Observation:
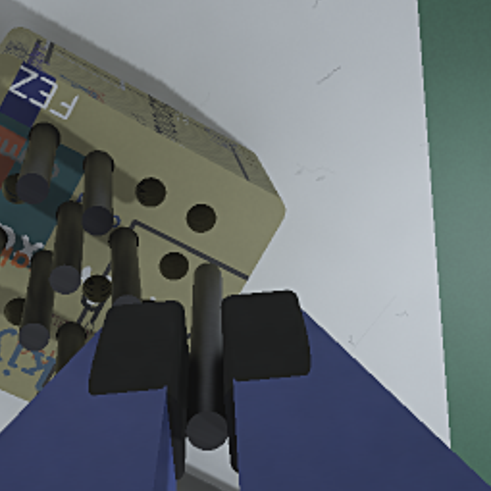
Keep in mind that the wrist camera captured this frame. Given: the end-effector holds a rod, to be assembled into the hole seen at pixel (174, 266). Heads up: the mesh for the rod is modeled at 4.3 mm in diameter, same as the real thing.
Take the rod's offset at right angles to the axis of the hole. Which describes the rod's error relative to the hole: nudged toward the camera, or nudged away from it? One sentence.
It's nudged toward the camera.
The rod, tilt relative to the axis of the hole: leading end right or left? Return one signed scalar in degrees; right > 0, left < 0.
4
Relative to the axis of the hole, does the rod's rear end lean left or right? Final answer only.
Left
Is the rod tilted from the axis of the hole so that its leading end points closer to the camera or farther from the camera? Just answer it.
Farther
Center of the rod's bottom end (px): [207, 276]
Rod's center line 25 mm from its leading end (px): [207, 327]
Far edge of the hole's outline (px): [177, 279]
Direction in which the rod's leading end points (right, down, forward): [-0.08, -0.28, 0.96]
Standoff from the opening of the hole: 0.0209 m
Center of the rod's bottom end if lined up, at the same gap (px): [182, 309]
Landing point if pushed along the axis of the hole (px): [196, 236]
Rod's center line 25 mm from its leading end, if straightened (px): [224, 338]
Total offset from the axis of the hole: 0.0066 m
